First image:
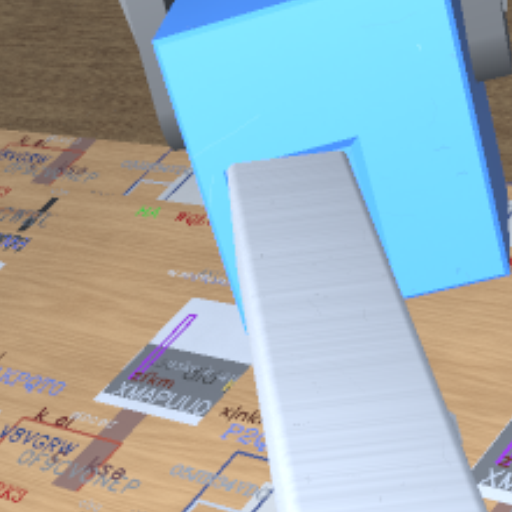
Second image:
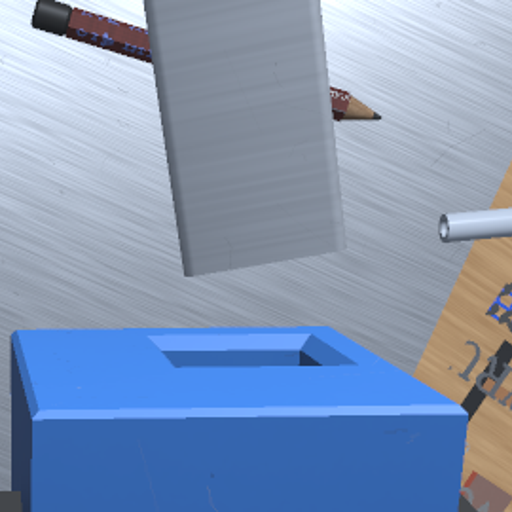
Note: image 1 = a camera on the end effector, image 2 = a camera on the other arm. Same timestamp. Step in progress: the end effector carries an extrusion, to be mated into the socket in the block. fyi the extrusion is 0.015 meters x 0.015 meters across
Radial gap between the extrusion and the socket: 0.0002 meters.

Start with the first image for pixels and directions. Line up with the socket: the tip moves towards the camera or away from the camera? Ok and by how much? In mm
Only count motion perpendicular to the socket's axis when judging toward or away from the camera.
4.2 mm away
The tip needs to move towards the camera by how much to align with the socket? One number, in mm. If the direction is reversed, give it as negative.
-4.2
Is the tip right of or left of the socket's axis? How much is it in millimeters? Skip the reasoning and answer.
2.2 mm left
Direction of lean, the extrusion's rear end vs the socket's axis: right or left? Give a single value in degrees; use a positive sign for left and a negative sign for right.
-9.5
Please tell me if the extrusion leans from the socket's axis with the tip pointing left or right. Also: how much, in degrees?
9.5 degrees left
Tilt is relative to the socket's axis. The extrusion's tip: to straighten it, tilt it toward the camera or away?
Toward, by 5.4°.
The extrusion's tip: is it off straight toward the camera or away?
Away, by 5.4°.
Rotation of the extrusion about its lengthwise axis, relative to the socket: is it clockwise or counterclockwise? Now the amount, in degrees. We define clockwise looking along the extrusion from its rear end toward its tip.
11.2 degrees clockwise
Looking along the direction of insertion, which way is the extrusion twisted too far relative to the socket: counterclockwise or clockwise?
clockwise
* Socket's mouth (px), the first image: x=308, y=219
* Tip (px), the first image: x=291, y=215
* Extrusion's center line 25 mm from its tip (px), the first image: x=310, y=288
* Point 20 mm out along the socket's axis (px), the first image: x=294, y=282
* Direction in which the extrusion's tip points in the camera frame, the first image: [-0.03, -0.54, 0.84]
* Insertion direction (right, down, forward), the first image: [0.15, -0.59, 0.80]
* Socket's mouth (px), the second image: x=246, y=349
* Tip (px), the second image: x=262, y=251
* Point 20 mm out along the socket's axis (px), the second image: x=257, y=148
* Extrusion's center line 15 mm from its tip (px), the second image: x=242, y=92
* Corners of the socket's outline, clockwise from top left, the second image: x=161, y=337, x=301, y=335, x=340, y=362, x=185, y=364
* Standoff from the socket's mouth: 10.4 mm
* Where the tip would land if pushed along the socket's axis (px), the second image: x=256, y=358
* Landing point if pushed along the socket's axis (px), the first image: x=299, y=185
